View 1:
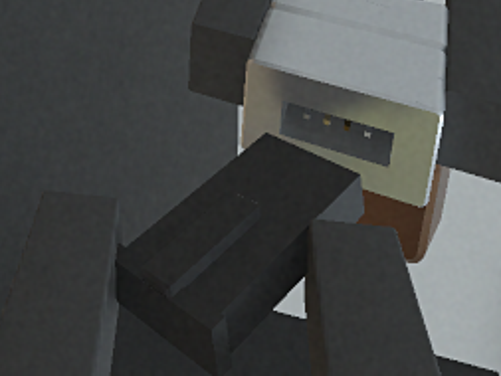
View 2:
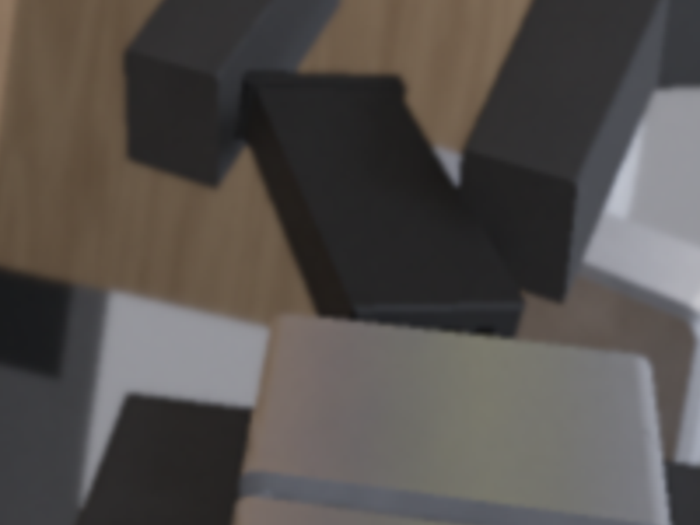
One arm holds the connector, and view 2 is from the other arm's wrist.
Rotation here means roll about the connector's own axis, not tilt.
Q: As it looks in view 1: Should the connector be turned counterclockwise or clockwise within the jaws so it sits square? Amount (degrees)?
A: Clockwise, 10°
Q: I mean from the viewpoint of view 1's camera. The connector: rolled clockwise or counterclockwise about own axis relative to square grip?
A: Counterclockwise
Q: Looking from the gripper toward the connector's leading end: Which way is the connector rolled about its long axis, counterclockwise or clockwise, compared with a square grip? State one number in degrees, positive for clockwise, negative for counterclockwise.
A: -10
